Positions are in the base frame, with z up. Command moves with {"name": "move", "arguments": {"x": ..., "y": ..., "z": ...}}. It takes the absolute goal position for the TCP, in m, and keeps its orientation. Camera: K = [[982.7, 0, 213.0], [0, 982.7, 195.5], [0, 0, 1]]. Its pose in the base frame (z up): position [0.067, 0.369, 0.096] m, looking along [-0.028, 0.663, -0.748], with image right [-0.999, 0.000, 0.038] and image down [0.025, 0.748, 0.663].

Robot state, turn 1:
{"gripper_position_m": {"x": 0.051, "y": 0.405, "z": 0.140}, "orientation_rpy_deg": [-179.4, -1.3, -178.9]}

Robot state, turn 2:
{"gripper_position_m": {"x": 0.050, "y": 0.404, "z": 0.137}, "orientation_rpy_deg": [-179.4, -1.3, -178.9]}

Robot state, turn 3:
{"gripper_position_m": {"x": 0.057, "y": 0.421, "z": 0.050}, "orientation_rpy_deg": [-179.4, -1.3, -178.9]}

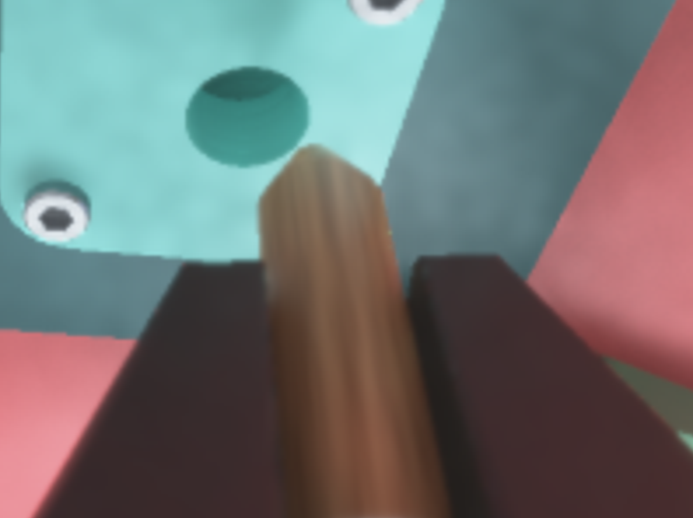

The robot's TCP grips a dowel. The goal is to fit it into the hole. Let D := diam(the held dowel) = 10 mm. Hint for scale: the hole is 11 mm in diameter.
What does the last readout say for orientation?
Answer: [-179.4, -1.3, -178.9]
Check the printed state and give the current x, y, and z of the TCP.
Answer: {"x": 0.057, "y": 0.421, "z": 0.050}
